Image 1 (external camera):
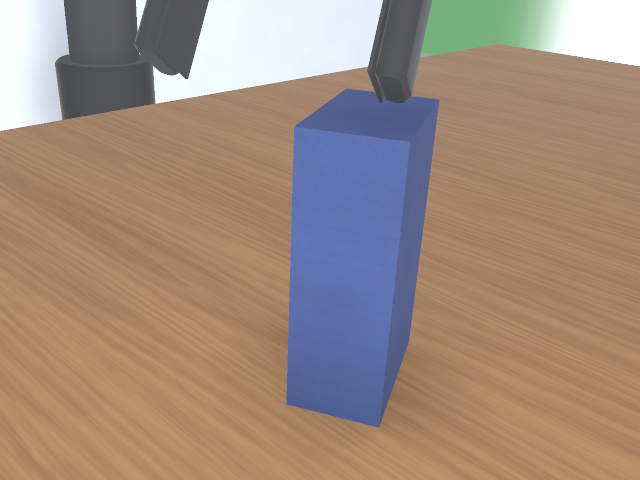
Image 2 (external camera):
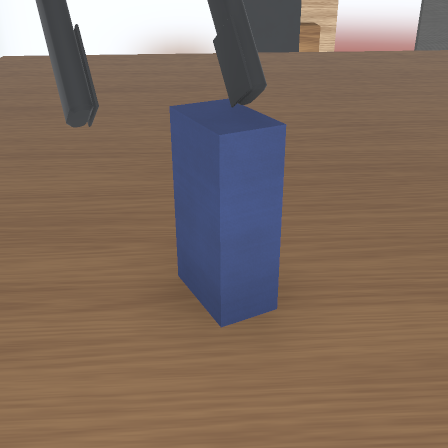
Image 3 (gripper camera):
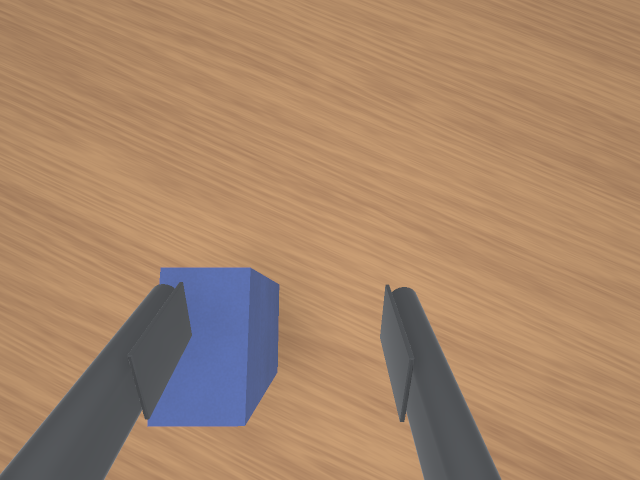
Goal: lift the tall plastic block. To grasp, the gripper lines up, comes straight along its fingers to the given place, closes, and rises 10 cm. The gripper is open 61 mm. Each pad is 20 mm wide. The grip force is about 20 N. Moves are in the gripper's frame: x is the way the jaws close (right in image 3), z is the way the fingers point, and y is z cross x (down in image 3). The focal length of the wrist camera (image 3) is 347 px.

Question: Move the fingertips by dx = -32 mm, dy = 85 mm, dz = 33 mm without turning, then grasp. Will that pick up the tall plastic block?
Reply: No.

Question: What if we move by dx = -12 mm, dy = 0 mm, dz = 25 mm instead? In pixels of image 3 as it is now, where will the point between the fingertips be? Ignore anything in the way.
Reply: (260, 271)

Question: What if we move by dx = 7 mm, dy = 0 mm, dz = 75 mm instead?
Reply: (312, 223)
